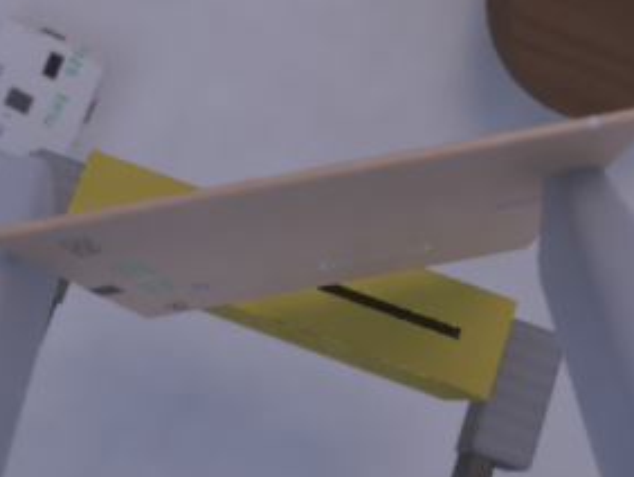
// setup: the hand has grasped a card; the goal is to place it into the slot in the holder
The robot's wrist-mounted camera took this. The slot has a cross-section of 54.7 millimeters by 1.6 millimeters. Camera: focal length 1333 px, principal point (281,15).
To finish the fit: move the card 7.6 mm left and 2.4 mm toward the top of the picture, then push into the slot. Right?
Not yet. Roll the card 29.8 degrees clockwise, as seen from its rear end. Then make that move, and push it straight in.
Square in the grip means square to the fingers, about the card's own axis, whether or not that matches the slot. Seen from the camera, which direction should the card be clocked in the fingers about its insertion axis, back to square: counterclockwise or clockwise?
clockwise
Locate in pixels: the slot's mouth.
(283,270)
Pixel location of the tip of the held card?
(336,280)
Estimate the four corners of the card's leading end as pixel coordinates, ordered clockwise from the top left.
(156,310), (515,244), (516,250), (157,317)
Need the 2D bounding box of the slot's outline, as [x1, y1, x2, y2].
[116, 205, 456, 337]
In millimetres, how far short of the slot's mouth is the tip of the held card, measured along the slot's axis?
Hard to tell when looking along the axis: about 0 to 19 mm. A look from the side would help.
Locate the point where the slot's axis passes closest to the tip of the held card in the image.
(282,263)
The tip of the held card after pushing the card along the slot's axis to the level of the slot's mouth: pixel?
(335,286)
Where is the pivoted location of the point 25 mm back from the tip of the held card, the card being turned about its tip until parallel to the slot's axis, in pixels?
(339,262)
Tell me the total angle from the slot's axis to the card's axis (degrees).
1.9
